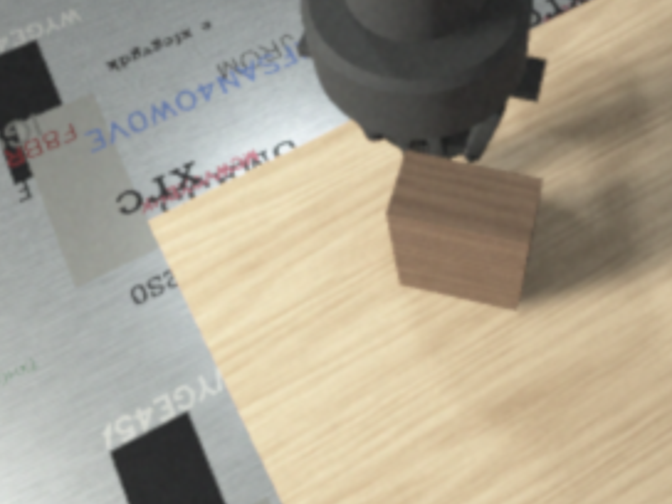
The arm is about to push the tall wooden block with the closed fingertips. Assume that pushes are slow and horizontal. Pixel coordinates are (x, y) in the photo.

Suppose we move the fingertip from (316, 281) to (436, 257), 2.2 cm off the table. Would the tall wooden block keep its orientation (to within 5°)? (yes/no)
yes
